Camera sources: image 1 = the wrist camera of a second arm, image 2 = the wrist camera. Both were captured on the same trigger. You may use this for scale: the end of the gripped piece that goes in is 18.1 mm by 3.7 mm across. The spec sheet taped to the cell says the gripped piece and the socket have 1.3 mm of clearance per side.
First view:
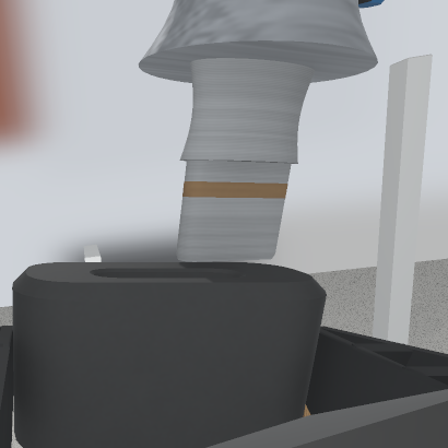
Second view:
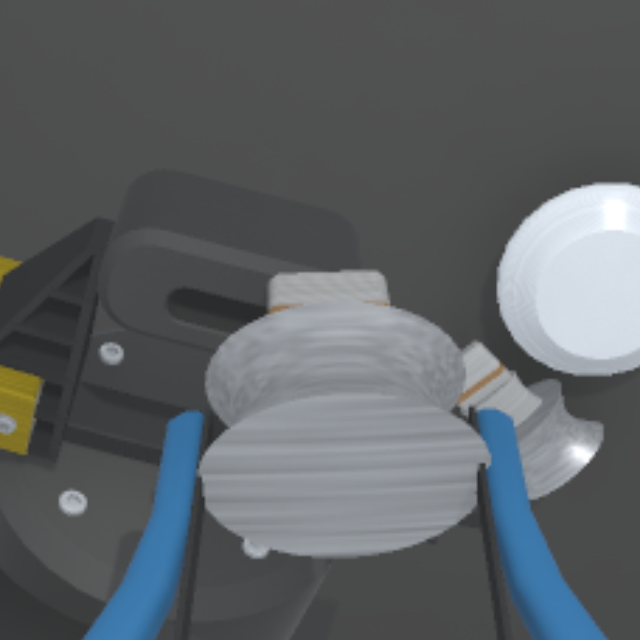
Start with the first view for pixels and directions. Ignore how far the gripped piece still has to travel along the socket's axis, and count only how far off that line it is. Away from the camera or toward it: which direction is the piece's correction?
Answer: Toward the camera.
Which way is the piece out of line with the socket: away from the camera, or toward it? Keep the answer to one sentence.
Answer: It is out of line away from the camera.
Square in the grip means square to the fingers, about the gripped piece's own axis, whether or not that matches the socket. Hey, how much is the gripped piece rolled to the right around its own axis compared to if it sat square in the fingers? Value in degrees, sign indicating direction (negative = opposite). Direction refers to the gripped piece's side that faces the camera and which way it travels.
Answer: 0
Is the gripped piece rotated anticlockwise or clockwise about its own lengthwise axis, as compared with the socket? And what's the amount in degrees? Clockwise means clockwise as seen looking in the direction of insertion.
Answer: Anticlockwise, 17°
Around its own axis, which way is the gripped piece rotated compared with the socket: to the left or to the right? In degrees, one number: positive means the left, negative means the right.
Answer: -17
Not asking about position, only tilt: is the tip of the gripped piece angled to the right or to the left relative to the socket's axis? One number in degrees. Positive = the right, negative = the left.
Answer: -1
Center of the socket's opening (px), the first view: (166, 272)
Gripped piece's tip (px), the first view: (225, 258)
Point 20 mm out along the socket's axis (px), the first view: (179, 117)
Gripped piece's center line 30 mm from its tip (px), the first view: (256, 49)
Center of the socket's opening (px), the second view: (230, 317)
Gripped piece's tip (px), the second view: (326, 281)
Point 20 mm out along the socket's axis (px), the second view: (224, 389)
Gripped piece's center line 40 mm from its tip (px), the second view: (341, 439)
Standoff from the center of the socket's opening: 0 mm
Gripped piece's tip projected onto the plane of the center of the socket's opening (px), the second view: (326, 280)
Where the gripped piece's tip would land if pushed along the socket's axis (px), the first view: (225, 260)
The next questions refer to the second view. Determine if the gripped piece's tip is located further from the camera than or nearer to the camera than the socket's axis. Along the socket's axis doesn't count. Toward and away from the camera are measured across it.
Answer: Nearer
